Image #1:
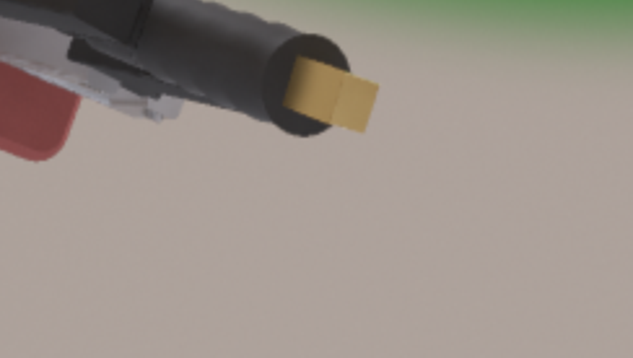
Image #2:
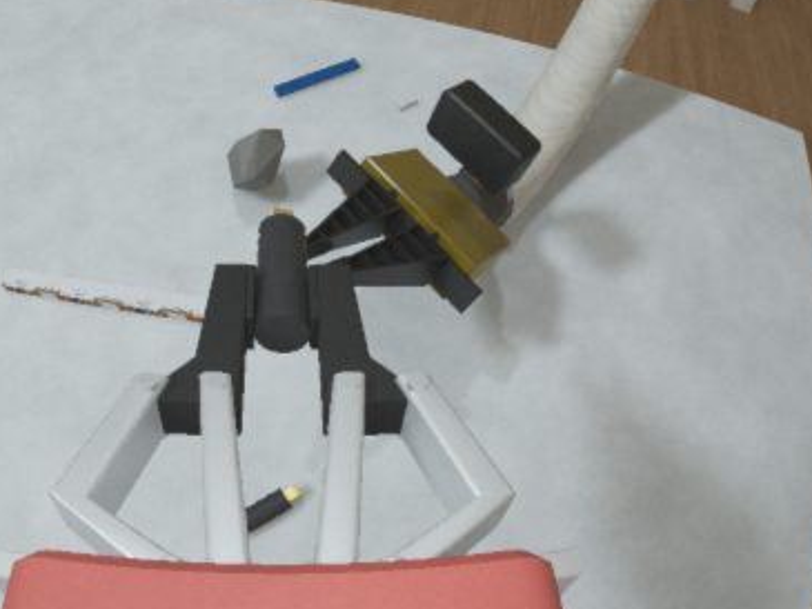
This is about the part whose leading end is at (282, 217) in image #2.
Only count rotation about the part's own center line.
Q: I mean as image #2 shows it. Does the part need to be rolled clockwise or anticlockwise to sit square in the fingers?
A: Anticlockwise
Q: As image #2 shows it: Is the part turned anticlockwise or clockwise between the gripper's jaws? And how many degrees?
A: 10° clockwise
